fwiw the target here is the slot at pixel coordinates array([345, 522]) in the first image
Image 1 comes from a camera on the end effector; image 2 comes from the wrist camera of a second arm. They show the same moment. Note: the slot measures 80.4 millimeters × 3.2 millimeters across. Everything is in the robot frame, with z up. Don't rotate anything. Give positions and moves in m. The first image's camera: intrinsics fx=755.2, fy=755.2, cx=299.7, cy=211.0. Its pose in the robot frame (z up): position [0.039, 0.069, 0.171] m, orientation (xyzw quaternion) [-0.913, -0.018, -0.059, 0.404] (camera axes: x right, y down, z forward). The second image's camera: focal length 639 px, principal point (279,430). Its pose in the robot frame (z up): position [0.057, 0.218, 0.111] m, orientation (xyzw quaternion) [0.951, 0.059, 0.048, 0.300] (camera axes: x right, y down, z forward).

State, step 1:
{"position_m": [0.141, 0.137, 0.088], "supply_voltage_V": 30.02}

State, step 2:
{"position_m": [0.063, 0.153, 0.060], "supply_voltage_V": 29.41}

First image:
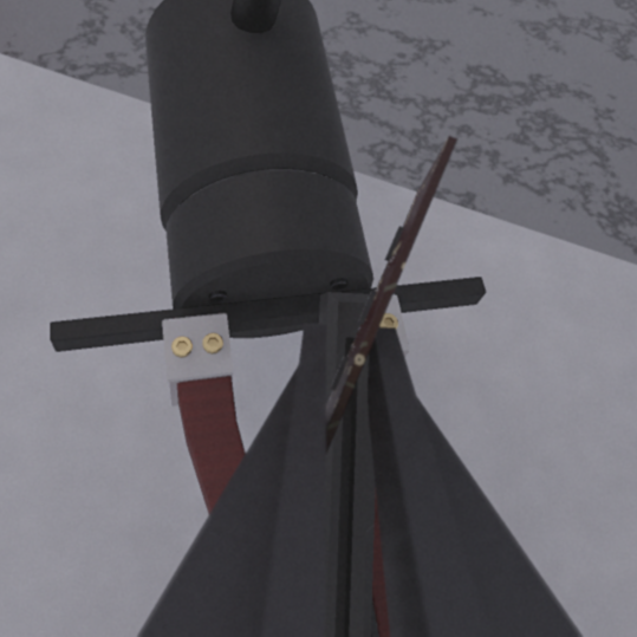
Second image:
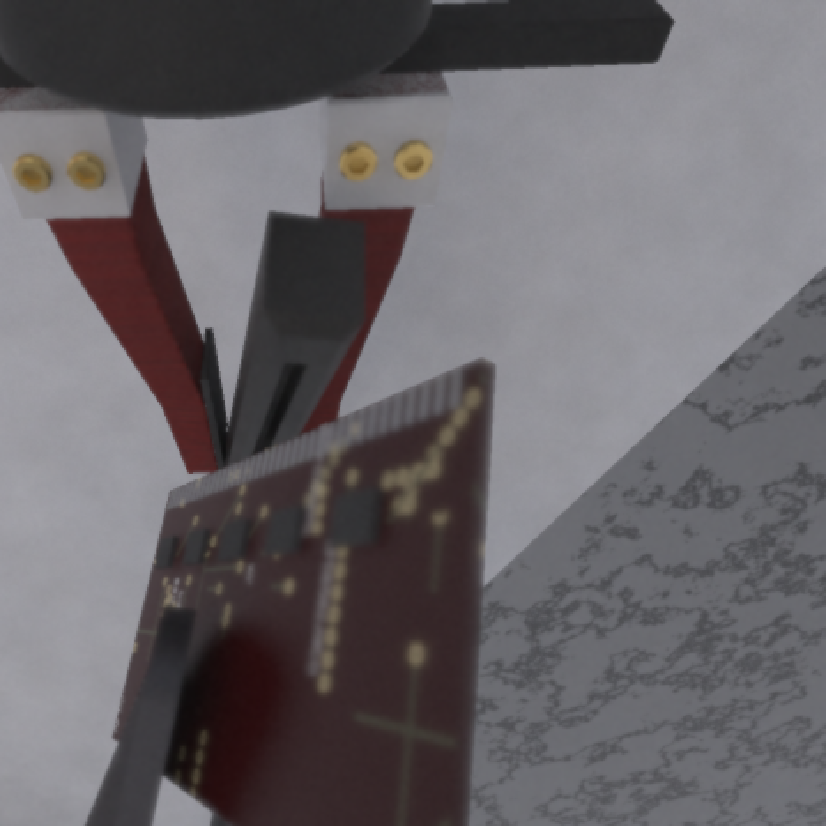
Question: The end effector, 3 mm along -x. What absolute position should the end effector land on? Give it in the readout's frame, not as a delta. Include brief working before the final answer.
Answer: Now at [0.063, 0.153, 0.060]
Move by [-0.003, 0.000, 0.000]
x: 0.063 - 0.003 = 0.060
y: 0.153 + 0.000 = 0.153
z: 0.060 + 0.000 = 0.060
Final answer: [0.060, 0.153, 0.060]
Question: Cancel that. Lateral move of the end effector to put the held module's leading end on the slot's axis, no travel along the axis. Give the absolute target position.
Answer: [0.066, 0.125, 0.038]
